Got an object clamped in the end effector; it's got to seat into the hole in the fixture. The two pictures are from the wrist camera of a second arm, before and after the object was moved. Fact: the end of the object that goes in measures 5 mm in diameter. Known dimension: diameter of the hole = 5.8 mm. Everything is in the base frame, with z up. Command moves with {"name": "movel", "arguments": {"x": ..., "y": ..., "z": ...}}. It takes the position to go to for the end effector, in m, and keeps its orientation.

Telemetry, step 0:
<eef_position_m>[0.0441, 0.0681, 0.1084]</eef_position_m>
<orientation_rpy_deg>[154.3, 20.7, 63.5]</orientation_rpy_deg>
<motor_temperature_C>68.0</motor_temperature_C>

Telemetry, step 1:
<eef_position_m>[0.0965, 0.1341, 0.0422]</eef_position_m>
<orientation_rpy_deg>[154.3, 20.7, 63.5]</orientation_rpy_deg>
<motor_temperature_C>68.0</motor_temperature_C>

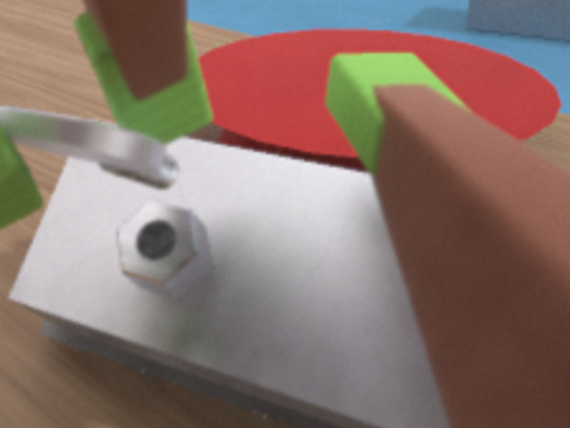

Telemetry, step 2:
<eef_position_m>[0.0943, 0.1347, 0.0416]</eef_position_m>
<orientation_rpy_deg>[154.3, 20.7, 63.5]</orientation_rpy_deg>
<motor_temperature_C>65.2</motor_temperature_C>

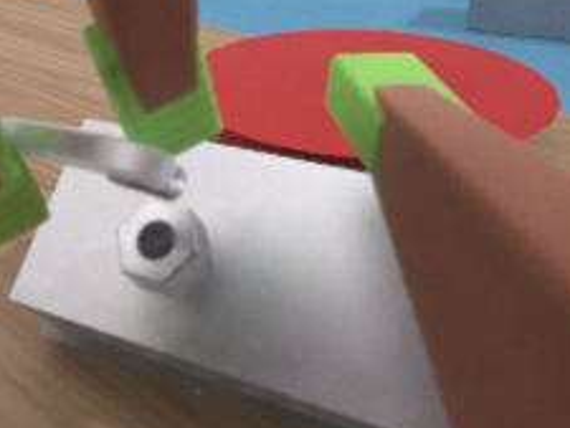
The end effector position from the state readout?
[0.0943, 0.1347, 0.0416]

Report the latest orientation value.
[154.3, 20.7, 63.5]
